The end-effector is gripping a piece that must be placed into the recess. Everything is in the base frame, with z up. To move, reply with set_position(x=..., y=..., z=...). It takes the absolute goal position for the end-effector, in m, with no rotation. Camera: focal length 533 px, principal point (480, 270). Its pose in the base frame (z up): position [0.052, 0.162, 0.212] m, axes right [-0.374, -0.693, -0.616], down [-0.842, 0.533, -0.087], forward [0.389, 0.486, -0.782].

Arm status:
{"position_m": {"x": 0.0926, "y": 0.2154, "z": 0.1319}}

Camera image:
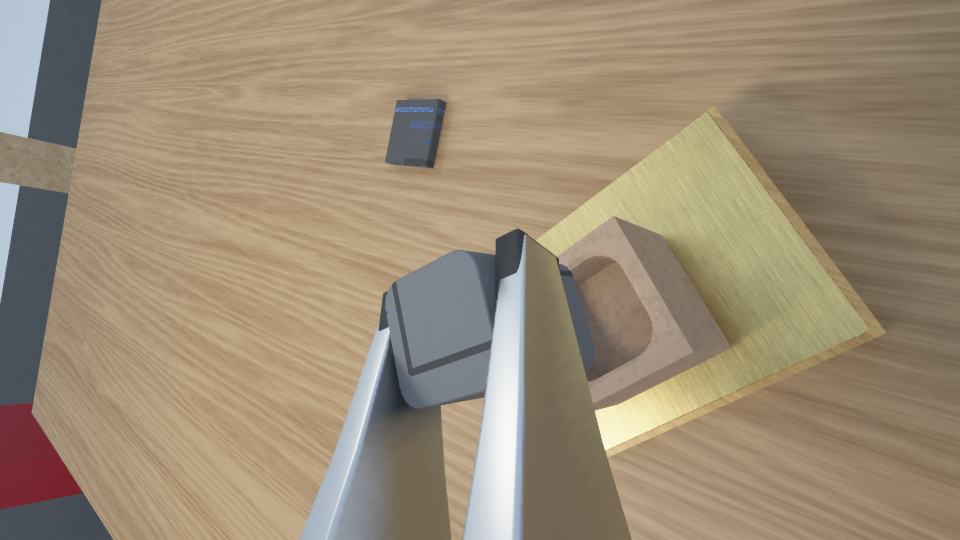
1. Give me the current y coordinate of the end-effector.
0.2154 m
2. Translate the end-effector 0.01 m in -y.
set_position(x=0.0926, y=0.2054, z=0.1319)
